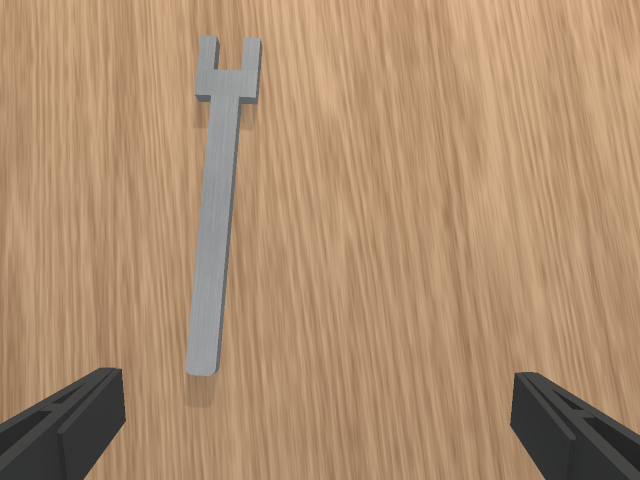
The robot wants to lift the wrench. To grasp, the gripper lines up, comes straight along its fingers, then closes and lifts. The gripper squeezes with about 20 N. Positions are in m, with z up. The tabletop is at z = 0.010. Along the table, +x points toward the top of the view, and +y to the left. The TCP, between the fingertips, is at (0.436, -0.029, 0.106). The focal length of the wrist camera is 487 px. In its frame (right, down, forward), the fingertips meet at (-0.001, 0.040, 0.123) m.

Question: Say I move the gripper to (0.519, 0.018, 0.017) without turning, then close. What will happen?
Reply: It's held firmly, and lifts cleanly.
